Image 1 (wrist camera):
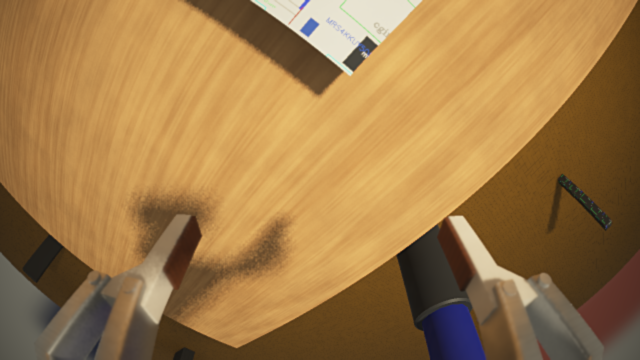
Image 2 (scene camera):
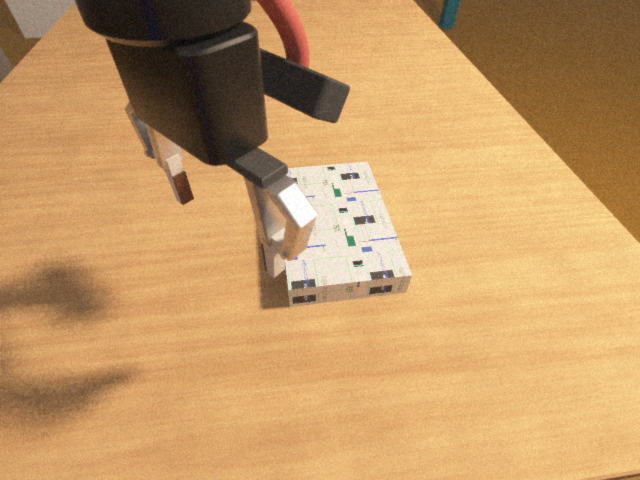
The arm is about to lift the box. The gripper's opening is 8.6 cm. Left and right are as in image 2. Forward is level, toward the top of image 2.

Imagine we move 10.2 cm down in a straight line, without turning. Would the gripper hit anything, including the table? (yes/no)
no
